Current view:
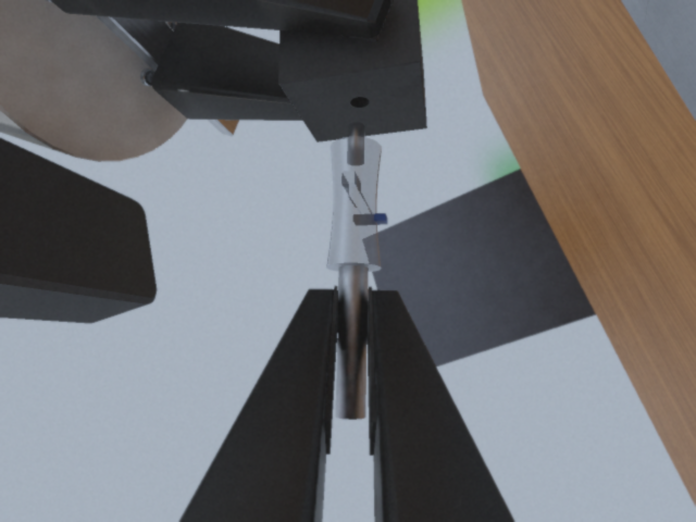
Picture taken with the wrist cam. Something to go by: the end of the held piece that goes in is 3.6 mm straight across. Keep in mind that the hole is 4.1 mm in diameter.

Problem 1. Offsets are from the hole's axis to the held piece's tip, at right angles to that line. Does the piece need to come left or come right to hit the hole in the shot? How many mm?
Right, 0.9 mm

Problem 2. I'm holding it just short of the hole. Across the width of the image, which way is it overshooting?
To the left.

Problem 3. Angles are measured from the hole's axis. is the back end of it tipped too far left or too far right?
left

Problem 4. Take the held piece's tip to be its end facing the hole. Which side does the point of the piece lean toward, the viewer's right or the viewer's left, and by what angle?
The viewer's right, 2°
